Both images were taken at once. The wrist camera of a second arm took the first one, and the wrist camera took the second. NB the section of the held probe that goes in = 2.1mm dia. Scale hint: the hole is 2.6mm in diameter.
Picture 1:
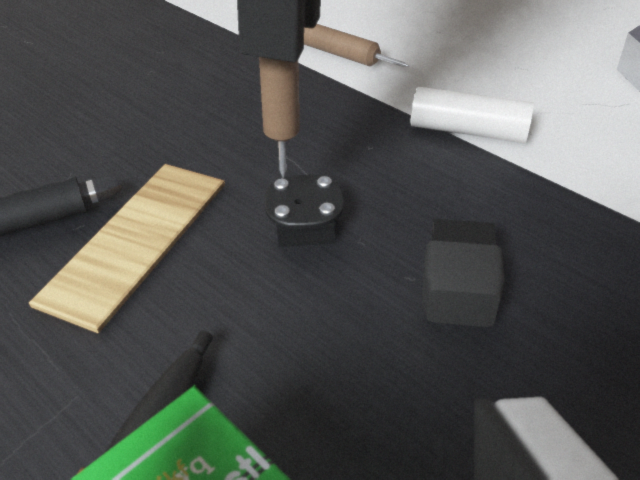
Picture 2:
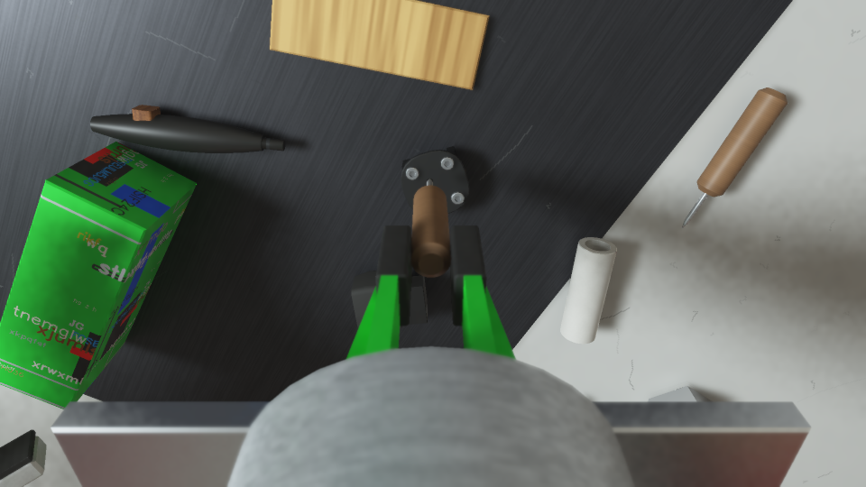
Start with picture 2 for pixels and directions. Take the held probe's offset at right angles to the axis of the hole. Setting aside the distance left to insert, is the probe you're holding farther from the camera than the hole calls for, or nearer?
Nearer
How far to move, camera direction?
4 mm away from the camera.
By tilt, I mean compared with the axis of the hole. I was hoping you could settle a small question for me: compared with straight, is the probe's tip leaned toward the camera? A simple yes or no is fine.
Yes
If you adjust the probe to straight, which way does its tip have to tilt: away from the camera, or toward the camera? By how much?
Away from the camera, 2 degrees
